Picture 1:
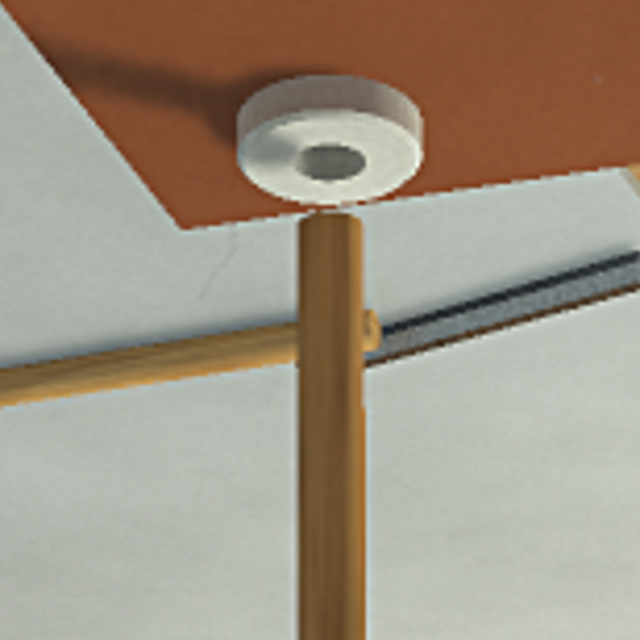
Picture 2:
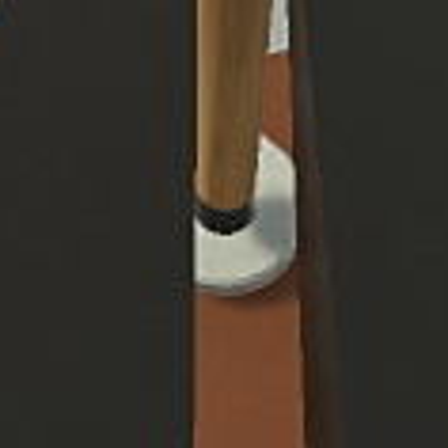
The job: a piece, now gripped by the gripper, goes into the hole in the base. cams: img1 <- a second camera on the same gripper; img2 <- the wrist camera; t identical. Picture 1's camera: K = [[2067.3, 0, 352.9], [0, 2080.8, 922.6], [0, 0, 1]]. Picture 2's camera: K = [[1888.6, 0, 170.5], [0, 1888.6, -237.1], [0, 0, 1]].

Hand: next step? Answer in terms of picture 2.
It's lined up and straight, so push it straight in.
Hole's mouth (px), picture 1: x=329, y=163
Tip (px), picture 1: x=329, y=226
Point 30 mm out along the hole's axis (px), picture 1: x=332, y=573
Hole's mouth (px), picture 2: x=224, y=202
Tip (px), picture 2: x=225, y=180
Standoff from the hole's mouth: 4.7 mm
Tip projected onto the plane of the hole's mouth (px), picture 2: x=224, y=200
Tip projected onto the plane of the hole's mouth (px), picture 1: x=329, y=164
